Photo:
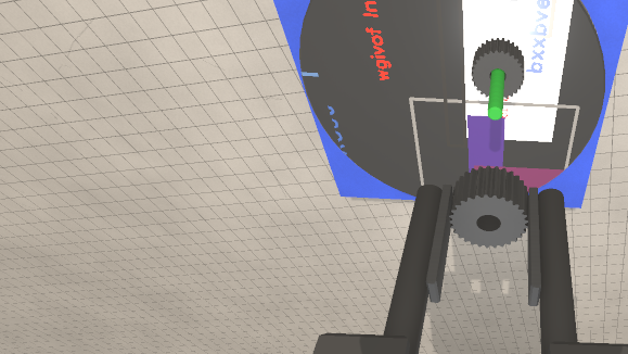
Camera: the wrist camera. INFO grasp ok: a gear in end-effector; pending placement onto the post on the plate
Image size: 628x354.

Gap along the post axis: 0.0400 m
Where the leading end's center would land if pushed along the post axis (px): (496, 114)
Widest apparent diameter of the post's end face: 12 px
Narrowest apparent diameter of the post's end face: 10 px
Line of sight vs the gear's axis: 44°
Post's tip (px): (494, 114)
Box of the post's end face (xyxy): [489, 109, 500, 119]
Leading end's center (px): (490, 194)
